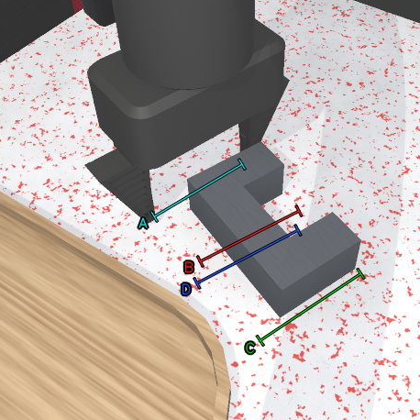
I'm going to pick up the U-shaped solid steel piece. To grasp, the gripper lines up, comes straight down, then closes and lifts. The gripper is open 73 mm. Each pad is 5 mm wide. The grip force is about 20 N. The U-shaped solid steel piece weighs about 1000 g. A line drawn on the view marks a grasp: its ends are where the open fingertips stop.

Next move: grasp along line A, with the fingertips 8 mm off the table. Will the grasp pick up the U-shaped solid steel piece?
No
